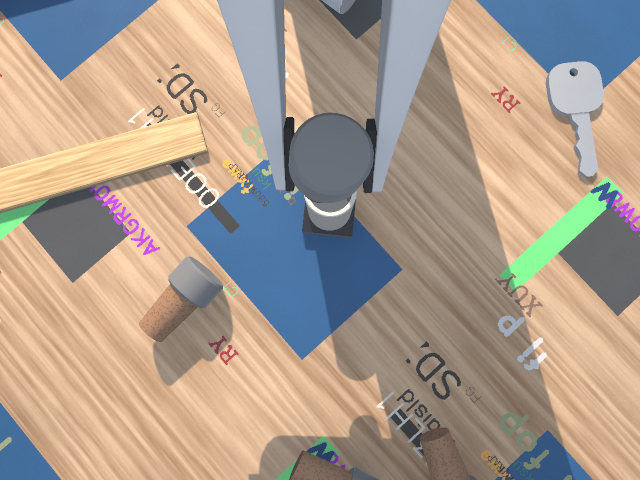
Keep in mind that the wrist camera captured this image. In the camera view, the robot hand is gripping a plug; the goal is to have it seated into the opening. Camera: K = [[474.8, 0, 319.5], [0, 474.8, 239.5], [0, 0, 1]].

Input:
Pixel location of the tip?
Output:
(319, 183)
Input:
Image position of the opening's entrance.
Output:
(330, 190)
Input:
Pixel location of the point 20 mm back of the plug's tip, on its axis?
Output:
(326, 167)
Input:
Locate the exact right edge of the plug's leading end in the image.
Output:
(339, 183)
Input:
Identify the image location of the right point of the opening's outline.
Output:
(352, 190)
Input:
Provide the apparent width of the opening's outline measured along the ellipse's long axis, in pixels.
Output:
44
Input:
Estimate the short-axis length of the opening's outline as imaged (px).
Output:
43
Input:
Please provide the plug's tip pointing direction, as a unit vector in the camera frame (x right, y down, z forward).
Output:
[-0.09, 0.10, 0.99]
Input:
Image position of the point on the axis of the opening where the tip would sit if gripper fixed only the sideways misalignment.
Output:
(330, 178)
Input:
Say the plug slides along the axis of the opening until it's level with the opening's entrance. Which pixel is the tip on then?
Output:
(320, 195)
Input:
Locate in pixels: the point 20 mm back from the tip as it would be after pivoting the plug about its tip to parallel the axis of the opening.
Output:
(318, 167)
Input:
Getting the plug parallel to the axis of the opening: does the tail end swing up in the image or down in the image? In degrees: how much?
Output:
0°
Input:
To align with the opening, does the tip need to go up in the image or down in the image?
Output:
Up
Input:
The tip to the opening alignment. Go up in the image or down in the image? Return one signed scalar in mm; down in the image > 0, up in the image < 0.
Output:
-1.7
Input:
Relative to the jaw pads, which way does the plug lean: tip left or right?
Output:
Left
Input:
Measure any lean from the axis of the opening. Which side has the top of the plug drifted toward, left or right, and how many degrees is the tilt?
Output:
Right, 6°
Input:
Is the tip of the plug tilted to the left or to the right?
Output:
The tip is tilted to the left.
